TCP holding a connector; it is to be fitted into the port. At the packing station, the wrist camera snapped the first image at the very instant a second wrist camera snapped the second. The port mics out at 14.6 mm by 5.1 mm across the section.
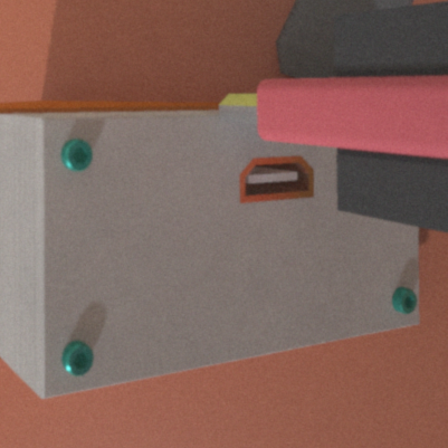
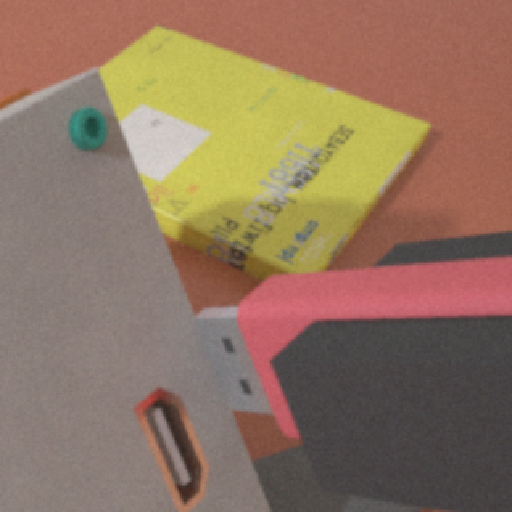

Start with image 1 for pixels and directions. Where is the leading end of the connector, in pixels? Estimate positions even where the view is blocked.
(250, 106)

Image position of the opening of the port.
(277, 178)

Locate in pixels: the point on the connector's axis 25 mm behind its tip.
(426, 112)

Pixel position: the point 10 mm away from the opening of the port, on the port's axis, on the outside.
(338, 188)

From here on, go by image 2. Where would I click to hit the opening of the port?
(176, 448)

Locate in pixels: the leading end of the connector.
(221, 356)

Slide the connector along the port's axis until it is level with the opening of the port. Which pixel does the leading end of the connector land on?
(219, 356)

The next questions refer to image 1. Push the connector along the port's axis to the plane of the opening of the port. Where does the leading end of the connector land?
(249, 106)

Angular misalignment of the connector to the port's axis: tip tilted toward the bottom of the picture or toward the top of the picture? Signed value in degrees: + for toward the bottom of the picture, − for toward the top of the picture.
0

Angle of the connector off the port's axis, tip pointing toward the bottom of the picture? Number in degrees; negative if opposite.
0

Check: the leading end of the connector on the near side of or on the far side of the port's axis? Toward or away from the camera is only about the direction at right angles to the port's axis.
near side
